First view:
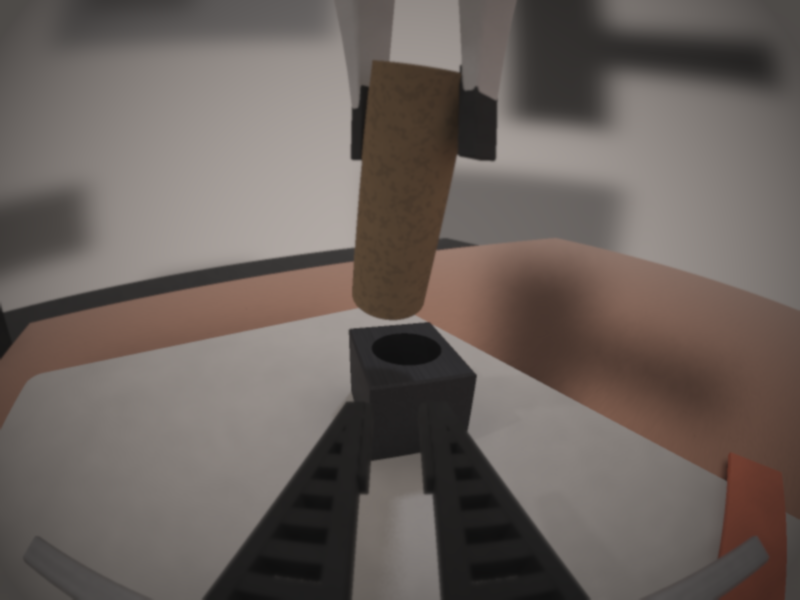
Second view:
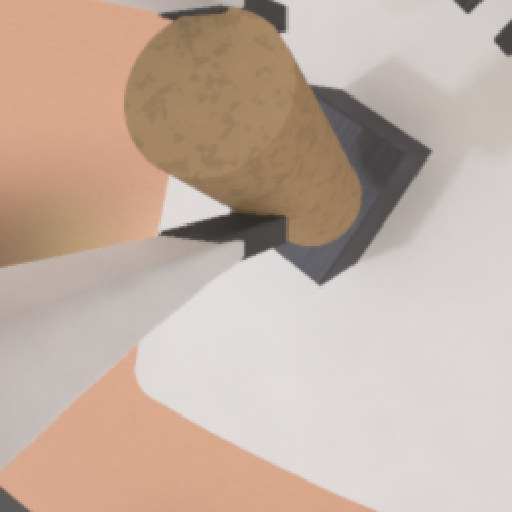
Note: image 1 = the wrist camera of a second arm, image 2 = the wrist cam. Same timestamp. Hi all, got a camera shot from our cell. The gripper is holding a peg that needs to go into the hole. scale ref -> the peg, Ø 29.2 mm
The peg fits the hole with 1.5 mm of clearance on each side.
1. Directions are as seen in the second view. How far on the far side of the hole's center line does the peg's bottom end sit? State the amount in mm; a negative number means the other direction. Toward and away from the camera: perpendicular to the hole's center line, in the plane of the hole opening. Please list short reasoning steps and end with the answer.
The second view: tip at (311,196), hole at (309,186)
The first view: tip at (388,294), hole at (406,347)
Let g be the gap along the axis, d the offset away from the second view's camera, and s the offset downward in the second view
s ≈ 3.2 mm
In the second view it looks 0.1 mm out along the axis: 0.41 g + 0.91 d - 0.02 s = 0.1
In the first view it looks 20.8 mm out along the axis: 0.89 g + 0.42 d + 0.18 s = 20.8
Solving: g = 28.8 mm, d = -12.8 mm
=> -12.8

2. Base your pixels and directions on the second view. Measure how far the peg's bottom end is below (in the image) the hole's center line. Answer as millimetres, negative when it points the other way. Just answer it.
3.2

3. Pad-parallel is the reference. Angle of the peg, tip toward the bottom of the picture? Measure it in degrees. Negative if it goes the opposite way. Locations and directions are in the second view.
18

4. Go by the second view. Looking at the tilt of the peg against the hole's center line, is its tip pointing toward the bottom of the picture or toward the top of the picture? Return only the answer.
down

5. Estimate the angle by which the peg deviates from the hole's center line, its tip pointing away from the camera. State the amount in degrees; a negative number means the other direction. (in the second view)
16

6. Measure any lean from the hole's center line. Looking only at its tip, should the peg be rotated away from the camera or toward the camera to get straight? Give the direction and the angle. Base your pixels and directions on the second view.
Toward the camera, 16°
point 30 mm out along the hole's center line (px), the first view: (408,285)
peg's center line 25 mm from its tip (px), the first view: (396,241)
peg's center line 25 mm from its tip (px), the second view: (292,177)
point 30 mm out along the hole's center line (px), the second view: (269,196)
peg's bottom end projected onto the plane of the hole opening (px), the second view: (345,187)
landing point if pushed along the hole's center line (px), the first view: (387,358)

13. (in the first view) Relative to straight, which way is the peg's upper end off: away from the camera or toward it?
Its upper end is off toward the camera.

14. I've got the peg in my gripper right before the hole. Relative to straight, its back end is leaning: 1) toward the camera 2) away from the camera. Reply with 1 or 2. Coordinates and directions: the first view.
1
